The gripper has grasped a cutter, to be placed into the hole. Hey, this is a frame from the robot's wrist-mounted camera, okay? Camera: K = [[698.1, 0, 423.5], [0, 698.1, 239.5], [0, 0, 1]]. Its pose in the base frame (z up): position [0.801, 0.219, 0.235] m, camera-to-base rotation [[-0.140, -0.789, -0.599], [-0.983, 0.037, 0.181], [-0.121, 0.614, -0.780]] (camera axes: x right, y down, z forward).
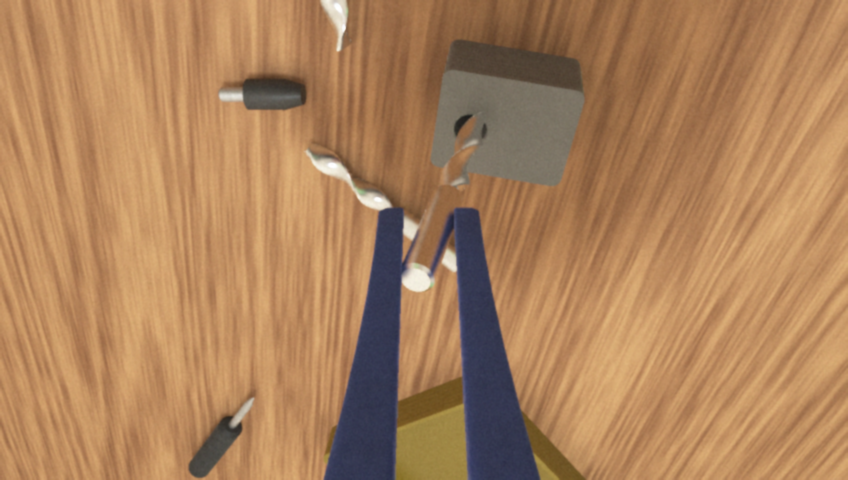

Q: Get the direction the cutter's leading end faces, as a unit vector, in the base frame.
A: [-0.02, -0.12, -0.99]
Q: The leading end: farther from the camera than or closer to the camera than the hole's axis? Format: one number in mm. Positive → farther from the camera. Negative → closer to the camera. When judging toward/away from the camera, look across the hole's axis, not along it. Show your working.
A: Leading end at (477, 122), hole at (470, 130)
Gap along the axis ≈ 2.6 mm
Pushed straight in, it lands at (478, 118)
Its miss has a component of 12.7 px closer to the camera
Scale that way ≈ 2.64 px/mm
Offset = 12.7 / 2.64 = 4.8 mm
=> -4.8
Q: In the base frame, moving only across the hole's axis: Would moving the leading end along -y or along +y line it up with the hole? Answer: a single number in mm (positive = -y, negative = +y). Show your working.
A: Move right ≈ -2.2 mm, along [-0.21, -0.98, 0.00]
Move farther from the camera ≈ 4.8 mm, along [-0.98, 0.21, 0.00]
y: -2.2 × -0.98 + 4.8 × 0.21 = 3.2 mm
=> -3.2
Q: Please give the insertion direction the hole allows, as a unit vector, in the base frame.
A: [0.00, 0.00, -1.00]
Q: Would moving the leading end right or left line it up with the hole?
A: Left
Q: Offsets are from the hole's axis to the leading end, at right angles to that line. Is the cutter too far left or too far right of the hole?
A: right
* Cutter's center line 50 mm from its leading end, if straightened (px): (466, 209)
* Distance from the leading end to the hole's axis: 5.3 mm
